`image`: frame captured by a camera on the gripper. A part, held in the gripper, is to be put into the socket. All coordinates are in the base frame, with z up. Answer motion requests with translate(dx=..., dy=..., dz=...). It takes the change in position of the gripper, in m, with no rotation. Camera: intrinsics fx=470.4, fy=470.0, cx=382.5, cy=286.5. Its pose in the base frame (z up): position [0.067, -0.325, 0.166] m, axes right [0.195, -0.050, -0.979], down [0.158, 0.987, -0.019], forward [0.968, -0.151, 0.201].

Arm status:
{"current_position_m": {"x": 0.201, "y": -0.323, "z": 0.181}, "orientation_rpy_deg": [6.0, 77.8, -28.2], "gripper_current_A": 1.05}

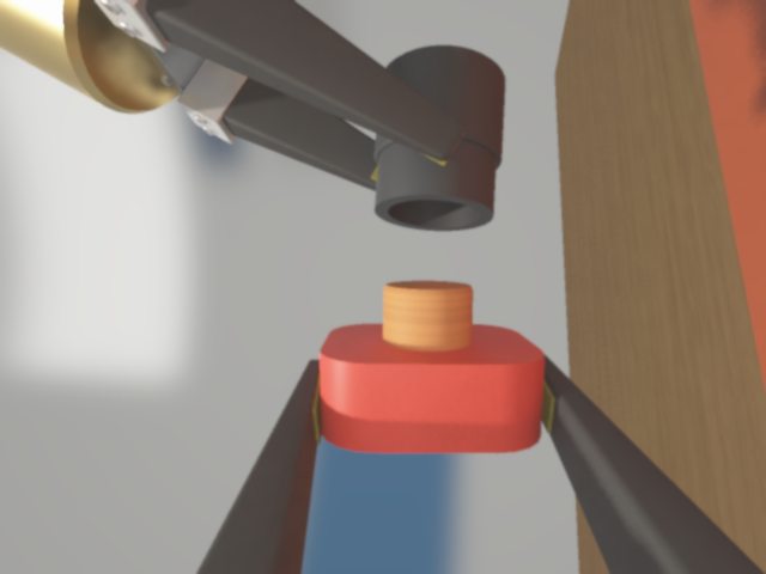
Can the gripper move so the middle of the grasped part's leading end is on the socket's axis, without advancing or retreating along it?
translate(dx=0.011, dy=0.000, dz=0.001)
